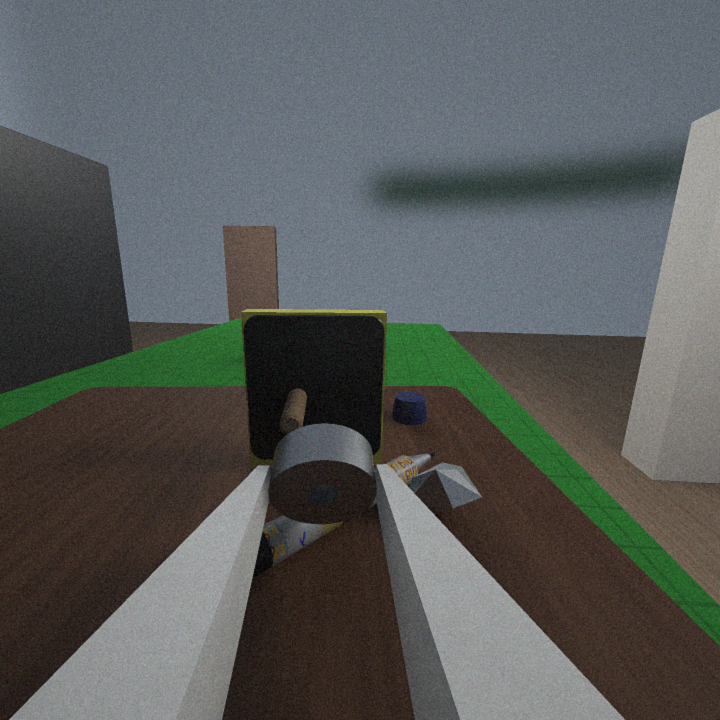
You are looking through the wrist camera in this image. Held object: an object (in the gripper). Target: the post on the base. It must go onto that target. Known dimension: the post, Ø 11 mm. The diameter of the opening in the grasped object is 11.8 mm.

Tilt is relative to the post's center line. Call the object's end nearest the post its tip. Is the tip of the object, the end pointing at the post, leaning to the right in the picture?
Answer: No
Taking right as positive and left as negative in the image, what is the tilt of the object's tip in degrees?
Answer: -3°
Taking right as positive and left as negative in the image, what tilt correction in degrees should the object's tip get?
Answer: 3°
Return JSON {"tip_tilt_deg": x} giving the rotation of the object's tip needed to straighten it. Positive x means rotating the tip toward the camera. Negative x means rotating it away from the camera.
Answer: {"tip_tilt_deg": -22}
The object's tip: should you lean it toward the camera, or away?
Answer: away
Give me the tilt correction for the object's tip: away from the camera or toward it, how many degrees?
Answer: Away from the camera, 22°
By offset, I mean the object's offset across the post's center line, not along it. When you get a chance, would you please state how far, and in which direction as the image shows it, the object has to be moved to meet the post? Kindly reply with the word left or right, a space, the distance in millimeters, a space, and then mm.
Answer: left 16 mm
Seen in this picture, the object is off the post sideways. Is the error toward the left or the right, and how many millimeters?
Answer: Toward the right, 16 mm
